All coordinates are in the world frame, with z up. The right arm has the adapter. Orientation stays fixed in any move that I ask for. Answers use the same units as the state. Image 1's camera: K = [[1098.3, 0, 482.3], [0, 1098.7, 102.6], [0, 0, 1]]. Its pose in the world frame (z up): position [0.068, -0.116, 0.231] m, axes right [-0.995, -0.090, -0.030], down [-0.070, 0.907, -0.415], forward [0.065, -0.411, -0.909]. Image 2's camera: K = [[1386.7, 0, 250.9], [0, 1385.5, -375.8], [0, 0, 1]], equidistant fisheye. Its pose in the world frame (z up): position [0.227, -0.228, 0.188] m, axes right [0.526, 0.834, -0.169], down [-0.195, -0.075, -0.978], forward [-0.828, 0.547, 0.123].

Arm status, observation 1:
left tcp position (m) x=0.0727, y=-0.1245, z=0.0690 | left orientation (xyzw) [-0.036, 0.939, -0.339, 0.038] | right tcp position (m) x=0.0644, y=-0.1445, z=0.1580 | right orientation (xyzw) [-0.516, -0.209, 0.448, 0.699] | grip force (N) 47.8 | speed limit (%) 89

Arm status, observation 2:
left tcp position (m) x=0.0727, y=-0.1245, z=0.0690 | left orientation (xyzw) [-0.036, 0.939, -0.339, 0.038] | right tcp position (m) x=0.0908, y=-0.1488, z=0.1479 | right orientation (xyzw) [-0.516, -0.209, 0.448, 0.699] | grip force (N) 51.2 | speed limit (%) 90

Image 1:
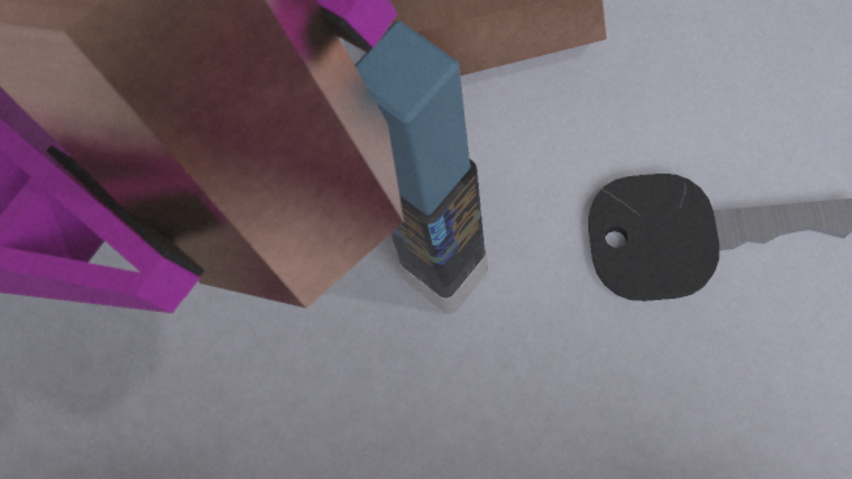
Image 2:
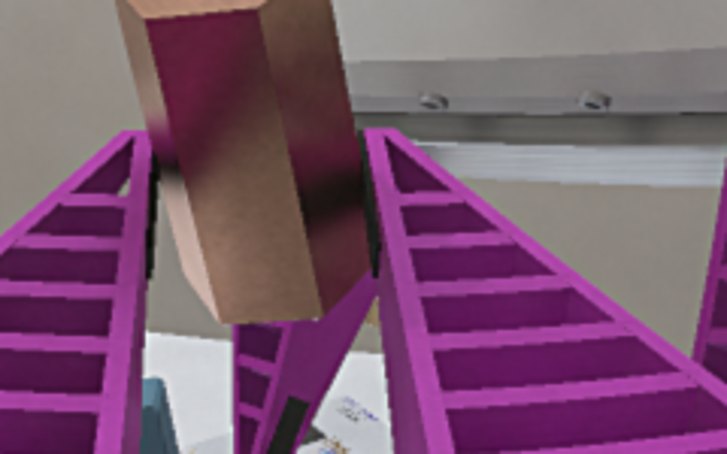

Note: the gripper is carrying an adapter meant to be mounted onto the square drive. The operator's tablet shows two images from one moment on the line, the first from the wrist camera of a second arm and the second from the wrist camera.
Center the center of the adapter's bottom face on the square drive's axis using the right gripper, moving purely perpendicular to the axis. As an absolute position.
x=0.0843, y=-0.1691, z=0.1479
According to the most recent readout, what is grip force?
51.2 N
